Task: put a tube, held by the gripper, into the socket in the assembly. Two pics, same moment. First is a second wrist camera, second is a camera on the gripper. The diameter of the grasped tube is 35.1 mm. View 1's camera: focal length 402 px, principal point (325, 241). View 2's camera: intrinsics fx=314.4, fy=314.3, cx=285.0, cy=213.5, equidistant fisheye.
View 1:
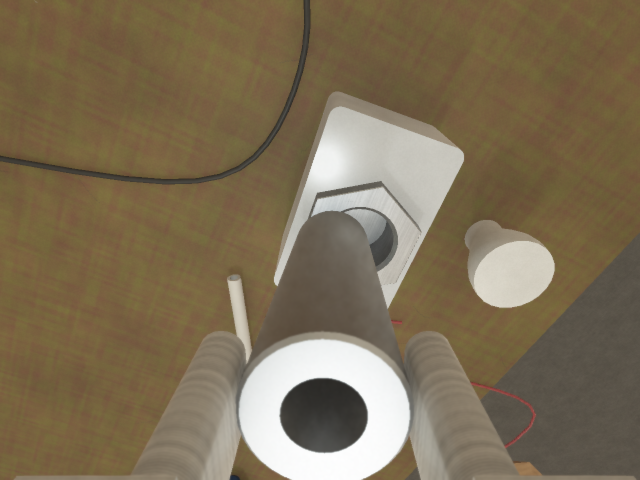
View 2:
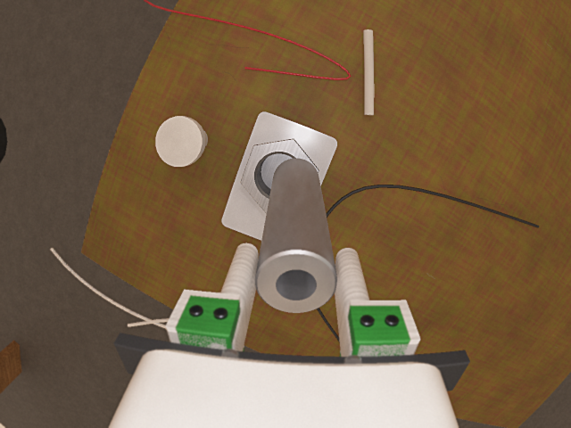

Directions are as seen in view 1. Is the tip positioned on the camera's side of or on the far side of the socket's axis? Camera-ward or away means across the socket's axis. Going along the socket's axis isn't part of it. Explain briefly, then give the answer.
Tip at (332, 246), socket at (358, 243)
Gap along the axis ≈ 5.7 mm
Pushed straight in, it lands at (331, 240)
Its miss has a component of 5.0 px towards the camera
Scale that way ≈ 1.77 px/mm
Offset = 5.0 / 1.77 = 2.8 mm
So: camera's side
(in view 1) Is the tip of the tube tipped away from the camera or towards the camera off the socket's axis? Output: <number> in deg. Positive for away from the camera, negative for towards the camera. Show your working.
Tip at (332, 246)
50 mm back along its center line: (330, 283)
If it were straight, that would be at (334, 309)
The difference has a component of 24.2 px towards the camera
At about 2.23 px/mm, that's 24.2 / 2.23 = 10.9 mm
Its back end leans asin(10.9 / 50) = 13° that way, so its tip points away from the camera
So: 13
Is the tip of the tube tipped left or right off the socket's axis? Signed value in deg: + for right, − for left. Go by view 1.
0
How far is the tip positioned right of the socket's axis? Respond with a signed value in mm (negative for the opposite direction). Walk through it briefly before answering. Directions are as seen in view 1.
Tip at (332, 246), socket at (358, 243)
Gap along the axis ≈ 5.7 mm
Pushed straight in, it lands at (331, 240)
Its miss has a component of 26.4 px left
Scale that way ≈ 2.01 px/mm
Offset = 26.4 / 2.01 = 13.1 mm
So: -13.1
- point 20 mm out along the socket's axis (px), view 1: (361, 263)
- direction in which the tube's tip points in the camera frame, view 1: [0.03, -0.26, 0.97]
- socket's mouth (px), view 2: (279, 176)
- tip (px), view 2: (296, 180)
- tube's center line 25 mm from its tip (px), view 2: (296, 193)
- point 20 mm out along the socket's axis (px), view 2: (277, 180)
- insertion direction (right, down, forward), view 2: [0.05, -0.26, 0.96]
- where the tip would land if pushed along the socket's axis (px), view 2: (296, 179)
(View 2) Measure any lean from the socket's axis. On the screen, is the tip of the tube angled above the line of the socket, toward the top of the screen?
Yes
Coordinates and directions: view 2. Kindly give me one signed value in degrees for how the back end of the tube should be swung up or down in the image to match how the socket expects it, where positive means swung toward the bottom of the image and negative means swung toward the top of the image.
-12°
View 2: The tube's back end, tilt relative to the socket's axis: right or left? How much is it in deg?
1° right
